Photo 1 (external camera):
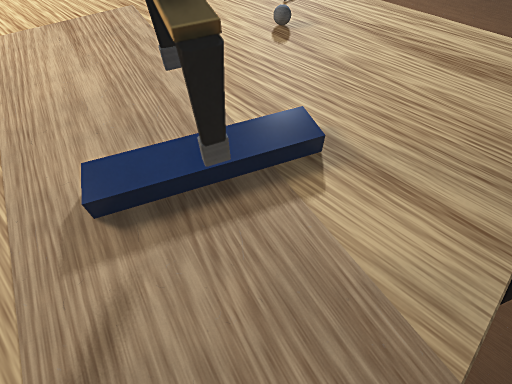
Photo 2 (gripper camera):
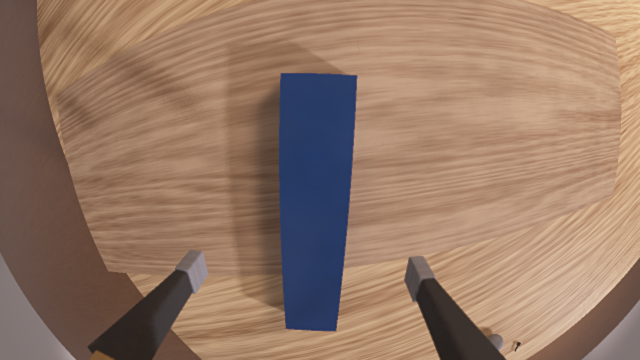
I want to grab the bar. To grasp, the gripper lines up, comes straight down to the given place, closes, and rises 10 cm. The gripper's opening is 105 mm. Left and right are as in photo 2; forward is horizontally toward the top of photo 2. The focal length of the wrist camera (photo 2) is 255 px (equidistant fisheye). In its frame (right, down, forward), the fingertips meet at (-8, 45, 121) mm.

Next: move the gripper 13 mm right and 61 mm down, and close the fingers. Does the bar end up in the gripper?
Yes.
